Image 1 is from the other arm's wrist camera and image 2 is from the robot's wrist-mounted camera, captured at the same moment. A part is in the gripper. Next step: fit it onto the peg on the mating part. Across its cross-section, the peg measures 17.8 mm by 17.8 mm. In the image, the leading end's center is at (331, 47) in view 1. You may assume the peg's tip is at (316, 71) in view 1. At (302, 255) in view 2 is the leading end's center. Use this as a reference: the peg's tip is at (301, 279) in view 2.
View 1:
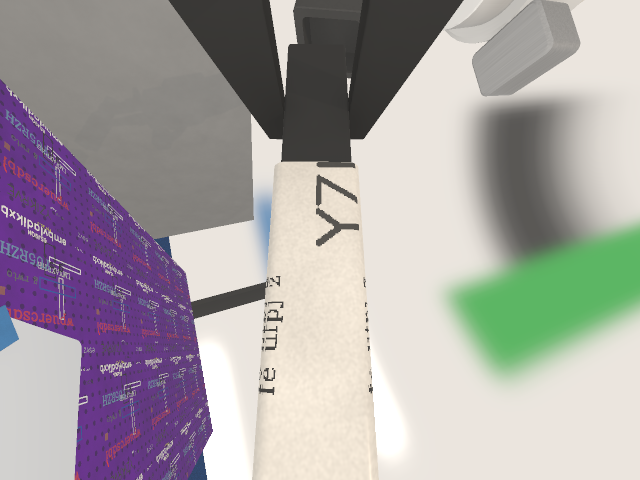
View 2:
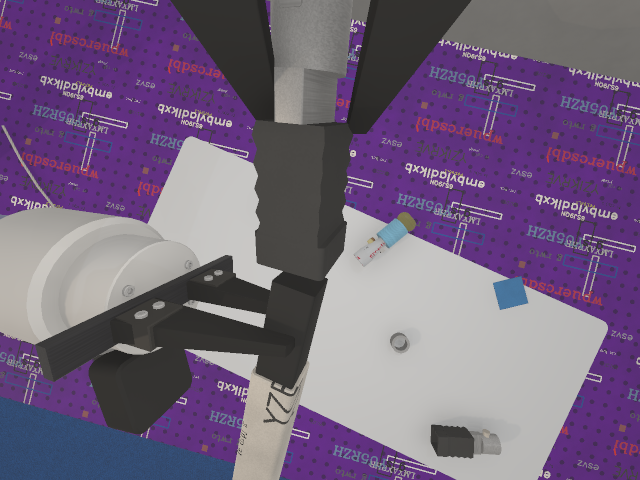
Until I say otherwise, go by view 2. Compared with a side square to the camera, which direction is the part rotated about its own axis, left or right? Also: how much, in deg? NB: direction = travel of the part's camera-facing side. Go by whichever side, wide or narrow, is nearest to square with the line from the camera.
24° left
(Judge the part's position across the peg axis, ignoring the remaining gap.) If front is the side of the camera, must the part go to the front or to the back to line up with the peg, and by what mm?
To the back, 5 mm.
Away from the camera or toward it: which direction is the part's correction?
Away from the camera.
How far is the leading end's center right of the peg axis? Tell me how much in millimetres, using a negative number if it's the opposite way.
-2
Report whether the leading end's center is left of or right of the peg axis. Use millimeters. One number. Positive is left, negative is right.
2
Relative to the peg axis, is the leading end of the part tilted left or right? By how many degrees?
9° right
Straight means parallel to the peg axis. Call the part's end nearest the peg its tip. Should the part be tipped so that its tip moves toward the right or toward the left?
Its tip should move toward the left.
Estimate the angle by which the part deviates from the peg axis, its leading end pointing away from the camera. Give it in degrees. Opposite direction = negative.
8
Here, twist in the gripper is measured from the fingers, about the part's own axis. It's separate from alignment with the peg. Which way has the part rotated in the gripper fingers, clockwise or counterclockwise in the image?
Clockwise
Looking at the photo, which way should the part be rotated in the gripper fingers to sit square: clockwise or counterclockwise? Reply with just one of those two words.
counterclockwise
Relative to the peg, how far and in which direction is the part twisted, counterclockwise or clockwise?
It's twisted 3° clockwise.
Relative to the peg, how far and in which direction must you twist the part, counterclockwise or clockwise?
Twist it 3° counterclockwise.
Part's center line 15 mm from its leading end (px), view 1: (337, 16)
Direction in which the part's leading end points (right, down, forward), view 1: [-0.17, 0.95, -0.26]
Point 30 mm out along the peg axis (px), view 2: (317, 207)
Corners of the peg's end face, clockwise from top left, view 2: (271, 281), (290, 265), (328, 278), (314, 297)
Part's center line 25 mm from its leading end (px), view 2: (305, 189)
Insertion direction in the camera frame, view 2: [-0.22, 0.92, 0.32]
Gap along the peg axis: 12 mm
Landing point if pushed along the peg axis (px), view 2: (296, 284)
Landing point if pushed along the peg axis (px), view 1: (331, 71)
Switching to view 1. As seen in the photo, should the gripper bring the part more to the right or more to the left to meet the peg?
It should bring it more to the left.
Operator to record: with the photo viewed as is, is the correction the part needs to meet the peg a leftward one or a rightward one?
Leftward
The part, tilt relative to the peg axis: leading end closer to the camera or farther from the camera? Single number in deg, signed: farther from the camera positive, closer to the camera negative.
6
